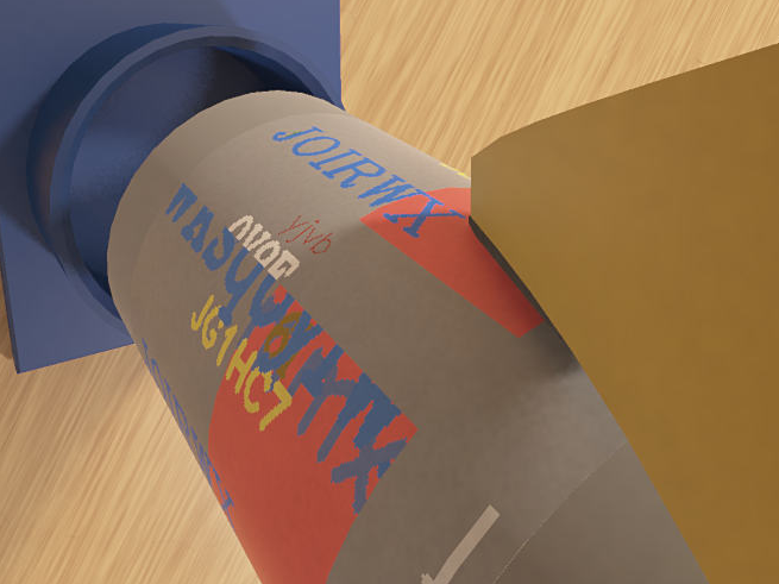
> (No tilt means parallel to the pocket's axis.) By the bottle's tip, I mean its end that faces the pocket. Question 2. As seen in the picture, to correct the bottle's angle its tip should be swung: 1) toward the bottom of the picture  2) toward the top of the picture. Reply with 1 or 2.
1

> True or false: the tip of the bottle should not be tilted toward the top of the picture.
True

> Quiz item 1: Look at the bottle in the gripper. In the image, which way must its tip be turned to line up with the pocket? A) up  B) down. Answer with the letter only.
B

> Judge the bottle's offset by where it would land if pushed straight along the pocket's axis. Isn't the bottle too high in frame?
No

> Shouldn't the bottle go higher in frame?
Yes

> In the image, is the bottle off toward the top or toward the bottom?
Bottom
